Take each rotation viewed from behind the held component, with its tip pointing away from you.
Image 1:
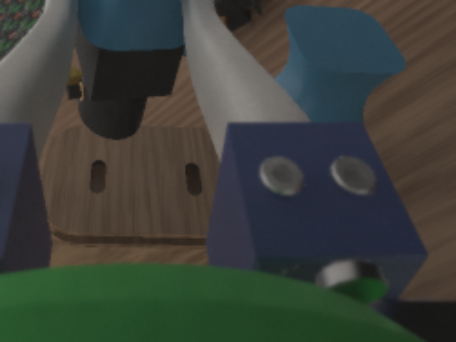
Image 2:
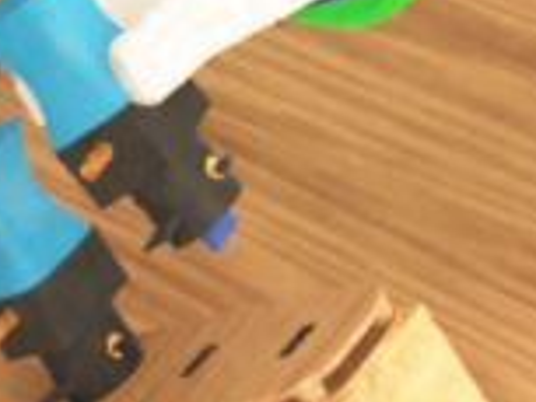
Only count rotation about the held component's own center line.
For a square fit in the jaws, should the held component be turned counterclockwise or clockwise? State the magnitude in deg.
Clockwise, 16°
